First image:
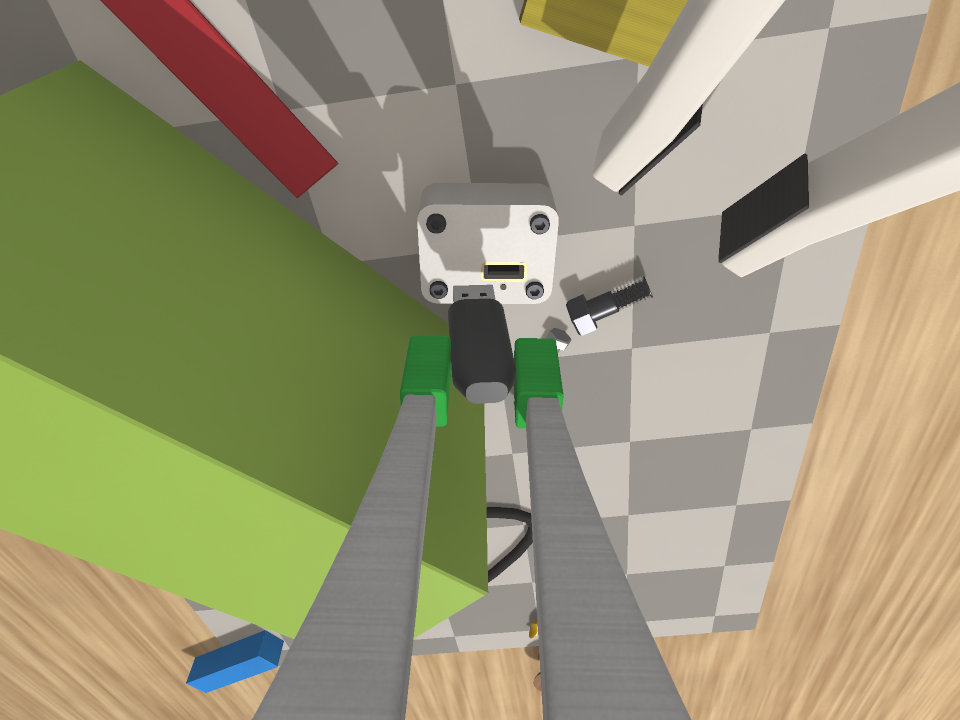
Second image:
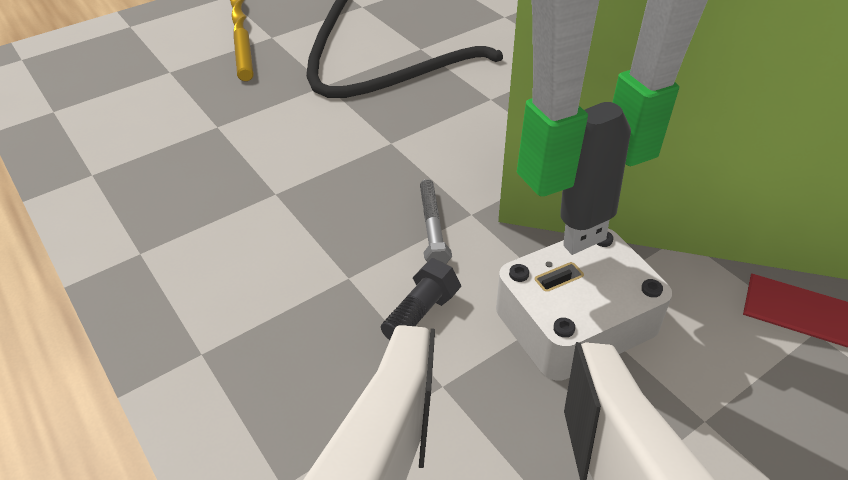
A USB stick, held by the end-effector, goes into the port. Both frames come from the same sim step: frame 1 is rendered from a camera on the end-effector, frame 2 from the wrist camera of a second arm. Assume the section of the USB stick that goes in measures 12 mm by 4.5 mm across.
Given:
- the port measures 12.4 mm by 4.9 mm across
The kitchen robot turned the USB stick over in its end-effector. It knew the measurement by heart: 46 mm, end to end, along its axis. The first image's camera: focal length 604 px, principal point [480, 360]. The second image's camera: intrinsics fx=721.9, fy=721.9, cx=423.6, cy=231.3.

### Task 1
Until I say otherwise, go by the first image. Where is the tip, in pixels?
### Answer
[472, 291]
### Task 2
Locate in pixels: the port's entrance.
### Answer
[504, 271]
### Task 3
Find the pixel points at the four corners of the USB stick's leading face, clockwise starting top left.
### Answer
[452, 285], [492, 284], [492, 296], [452, 298]
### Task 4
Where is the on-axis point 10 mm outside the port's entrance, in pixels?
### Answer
[505, 289]
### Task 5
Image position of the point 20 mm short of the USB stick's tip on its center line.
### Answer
[478, 329]
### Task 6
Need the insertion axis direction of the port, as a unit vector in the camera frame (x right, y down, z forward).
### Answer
[-0.01, -0.62, 0.79]
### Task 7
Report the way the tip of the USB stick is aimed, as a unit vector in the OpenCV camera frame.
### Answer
[-0.08, -0.61, 0.78]
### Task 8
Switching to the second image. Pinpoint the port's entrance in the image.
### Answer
[559, 276]
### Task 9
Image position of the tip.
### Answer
[584, 242]
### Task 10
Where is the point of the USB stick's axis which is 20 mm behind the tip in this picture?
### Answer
[591, 192]
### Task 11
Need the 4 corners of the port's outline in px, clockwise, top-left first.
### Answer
[536, 278], [572, 263], [582, 274], [546, 290]
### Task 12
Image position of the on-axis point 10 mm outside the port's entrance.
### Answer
[563, 252]
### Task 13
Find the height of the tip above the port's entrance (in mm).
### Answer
7.1
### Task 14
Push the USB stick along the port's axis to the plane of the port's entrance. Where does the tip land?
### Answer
[581, 259]
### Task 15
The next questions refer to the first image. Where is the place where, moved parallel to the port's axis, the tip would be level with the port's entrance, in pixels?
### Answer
[472, 279]
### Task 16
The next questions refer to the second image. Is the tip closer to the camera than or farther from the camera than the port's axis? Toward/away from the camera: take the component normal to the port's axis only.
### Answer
farther
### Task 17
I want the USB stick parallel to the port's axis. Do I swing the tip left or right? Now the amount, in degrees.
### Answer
3° left
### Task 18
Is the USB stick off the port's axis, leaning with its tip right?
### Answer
yes
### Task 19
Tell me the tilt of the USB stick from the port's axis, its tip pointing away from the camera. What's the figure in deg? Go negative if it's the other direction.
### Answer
+3
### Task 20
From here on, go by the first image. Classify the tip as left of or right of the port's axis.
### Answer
left
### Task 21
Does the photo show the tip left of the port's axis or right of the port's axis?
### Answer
left
